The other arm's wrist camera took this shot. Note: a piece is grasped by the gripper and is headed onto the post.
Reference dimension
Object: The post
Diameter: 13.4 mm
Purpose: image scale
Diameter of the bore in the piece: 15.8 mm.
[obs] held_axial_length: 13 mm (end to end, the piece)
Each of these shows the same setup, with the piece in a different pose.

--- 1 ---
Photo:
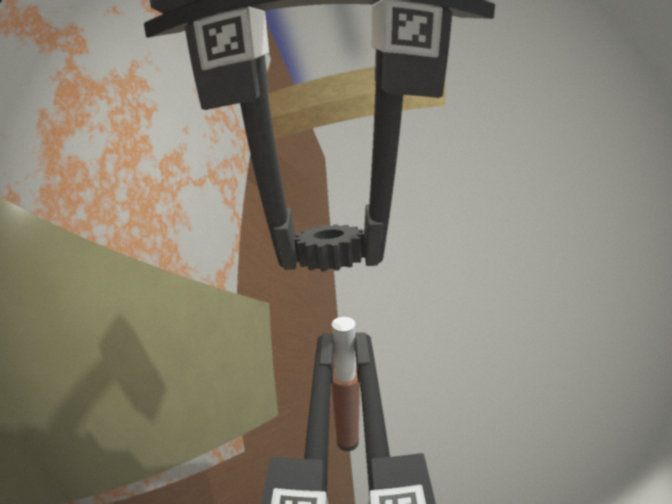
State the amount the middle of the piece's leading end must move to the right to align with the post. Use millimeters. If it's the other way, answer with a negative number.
5
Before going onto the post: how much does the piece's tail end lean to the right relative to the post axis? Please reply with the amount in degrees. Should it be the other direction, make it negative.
-2
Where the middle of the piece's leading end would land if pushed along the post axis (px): [334, 321]

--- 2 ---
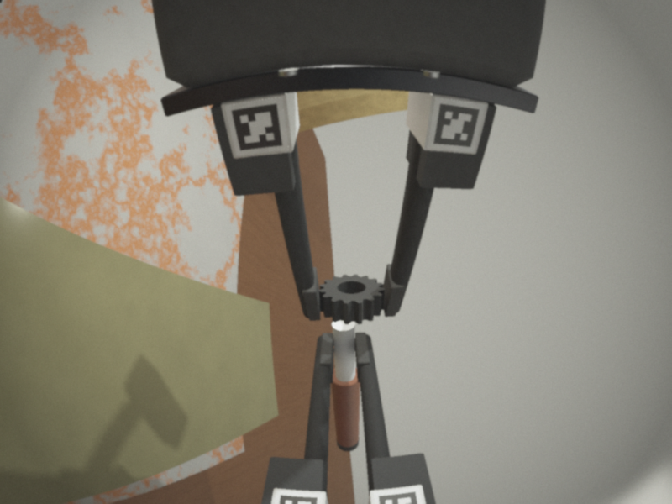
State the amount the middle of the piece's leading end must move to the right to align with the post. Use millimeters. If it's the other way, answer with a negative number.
-5
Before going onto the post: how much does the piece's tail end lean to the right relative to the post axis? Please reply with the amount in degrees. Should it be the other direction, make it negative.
1
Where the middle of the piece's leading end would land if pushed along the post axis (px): [351, 323]

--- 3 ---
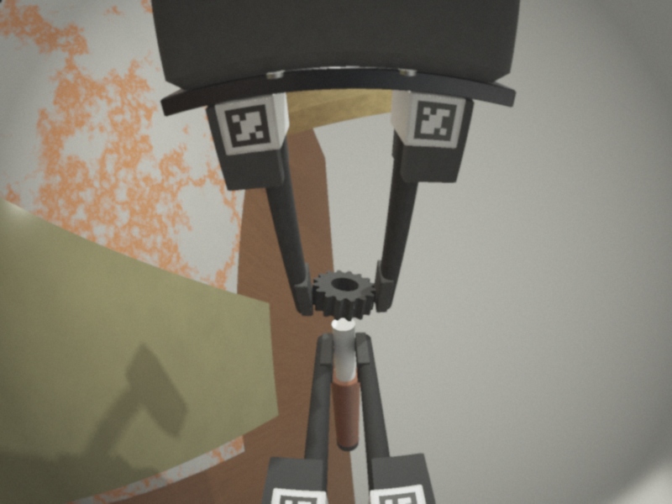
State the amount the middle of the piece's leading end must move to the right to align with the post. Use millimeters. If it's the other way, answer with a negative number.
0
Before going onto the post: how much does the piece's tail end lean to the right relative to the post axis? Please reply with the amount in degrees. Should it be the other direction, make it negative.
8
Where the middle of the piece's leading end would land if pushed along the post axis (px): [343, 320]

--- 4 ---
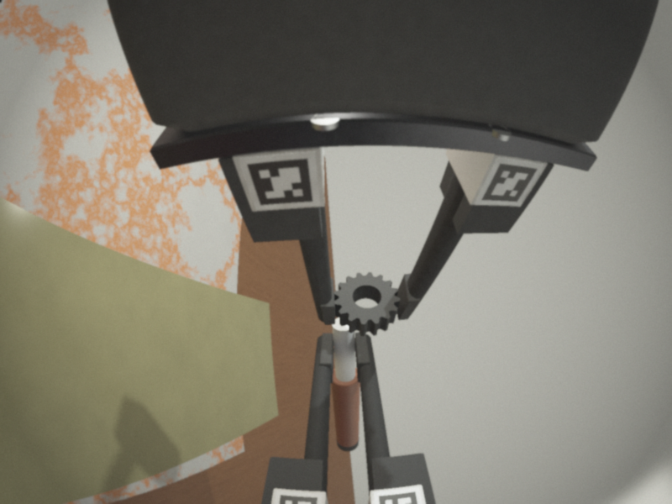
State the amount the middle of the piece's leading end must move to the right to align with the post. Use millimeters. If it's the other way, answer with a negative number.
-13
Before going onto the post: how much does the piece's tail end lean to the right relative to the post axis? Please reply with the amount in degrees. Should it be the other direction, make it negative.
1
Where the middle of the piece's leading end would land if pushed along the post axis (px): [365, 322]

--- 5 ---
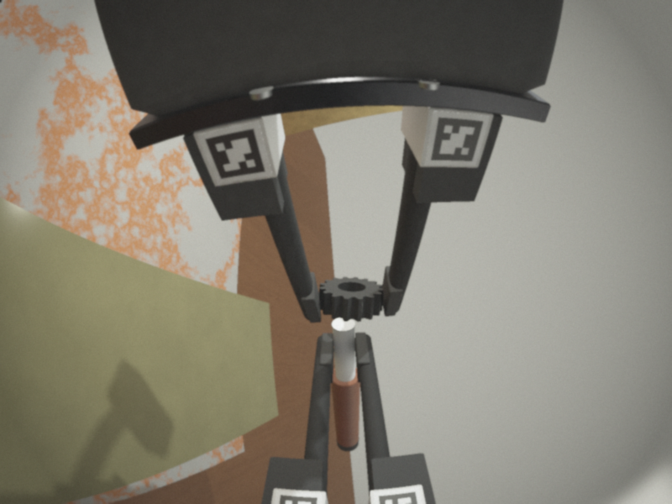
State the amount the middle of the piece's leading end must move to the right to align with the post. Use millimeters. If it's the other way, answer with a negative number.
-4
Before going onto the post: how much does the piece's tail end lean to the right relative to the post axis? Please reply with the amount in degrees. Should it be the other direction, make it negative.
4
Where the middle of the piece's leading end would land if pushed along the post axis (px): [351, 323]

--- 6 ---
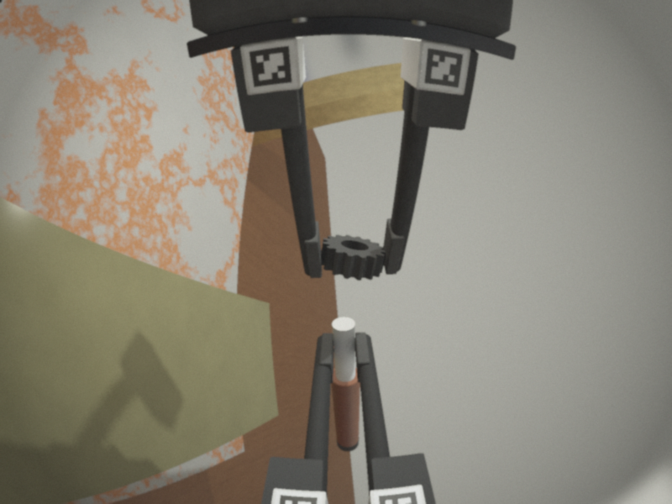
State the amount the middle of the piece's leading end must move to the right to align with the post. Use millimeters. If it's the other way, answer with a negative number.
-5
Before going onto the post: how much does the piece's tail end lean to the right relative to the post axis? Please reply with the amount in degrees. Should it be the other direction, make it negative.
11
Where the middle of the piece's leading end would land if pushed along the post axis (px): [351, 313]

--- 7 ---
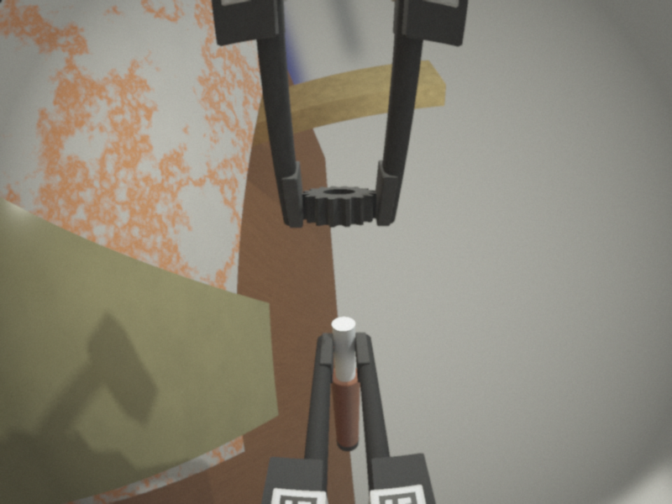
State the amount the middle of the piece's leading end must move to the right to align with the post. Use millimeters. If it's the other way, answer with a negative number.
0
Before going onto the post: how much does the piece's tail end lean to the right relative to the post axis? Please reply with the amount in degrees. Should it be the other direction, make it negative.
1
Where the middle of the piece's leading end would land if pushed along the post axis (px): [343, 321]

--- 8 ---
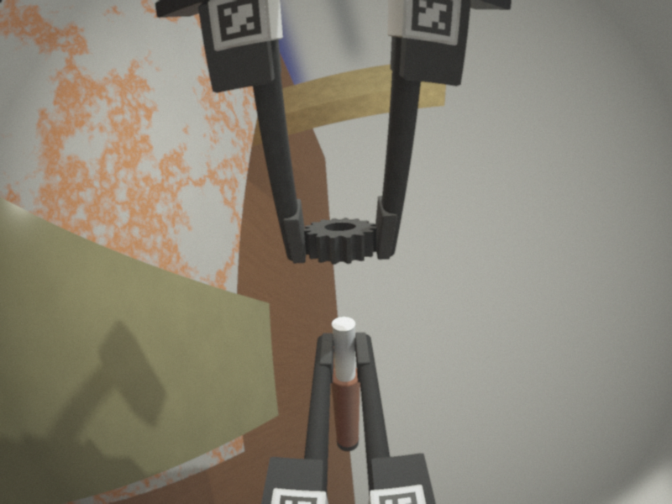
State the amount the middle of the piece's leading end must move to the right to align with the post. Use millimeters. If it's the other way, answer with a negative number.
0
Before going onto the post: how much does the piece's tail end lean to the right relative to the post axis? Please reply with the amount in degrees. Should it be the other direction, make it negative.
0
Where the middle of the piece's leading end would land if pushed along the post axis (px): [343, 323]
